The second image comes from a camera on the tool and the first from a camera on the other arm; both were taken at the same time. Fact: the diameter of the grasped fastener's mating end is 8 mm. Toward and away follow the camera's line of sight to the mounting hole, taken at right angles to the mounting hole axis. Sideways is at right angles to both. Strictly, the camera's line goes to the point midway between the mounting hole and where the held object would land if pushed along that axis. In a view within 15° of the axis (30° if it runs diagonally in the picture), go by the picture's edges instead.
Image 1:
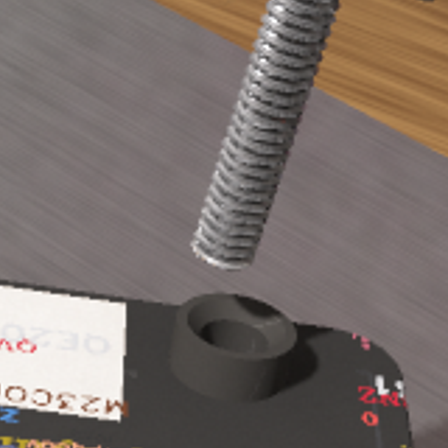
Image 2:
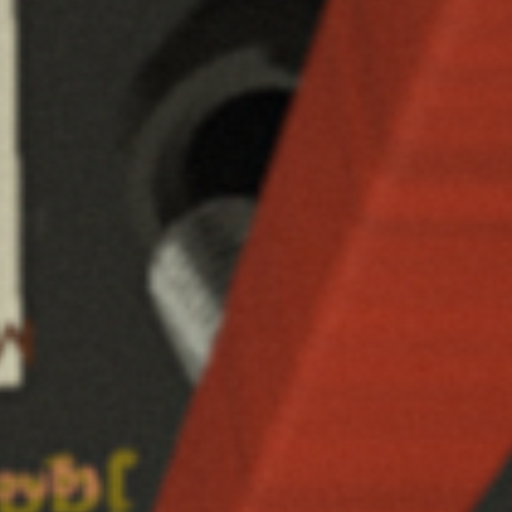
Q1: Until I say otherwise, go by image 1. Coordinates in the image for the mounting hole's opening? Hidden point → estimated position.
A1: (236, 325)
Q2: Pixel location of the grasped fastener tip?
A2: (222, 253)
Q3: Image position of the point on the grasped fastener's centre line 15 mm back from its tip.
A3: (259, 140)
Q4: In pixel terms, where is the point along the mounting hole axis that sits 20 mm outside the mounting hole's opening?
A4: (268, 178)
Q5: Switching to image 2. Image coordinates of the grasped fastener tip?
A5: (220, 263)
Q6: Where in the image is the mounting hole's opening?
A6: (266, 173)
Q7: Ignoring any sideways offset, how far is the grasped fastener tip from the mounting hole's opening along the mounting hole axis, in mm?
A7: 9.7 mm
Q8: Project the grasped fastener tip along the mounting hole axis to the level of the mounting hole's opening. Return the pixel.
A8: (199, 186)
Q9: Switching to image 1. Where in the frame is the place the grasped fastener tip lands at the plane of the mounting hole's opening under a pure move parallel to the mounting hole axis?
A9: (208, 323)
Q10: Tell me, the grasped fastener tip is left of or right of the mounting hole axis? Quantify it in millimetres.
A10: left, 3.6 mm
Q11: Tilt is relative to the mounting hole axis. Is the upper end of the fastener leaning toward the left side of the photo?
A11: No
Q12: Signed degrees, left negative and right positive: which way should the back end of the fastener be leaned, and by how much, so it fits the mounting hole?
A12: -6°
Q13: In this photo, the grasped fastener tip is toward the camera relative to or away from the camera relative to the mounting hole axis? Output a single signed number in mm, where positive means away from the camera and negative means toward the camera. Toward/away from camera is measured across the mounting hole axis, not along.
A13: -0.8
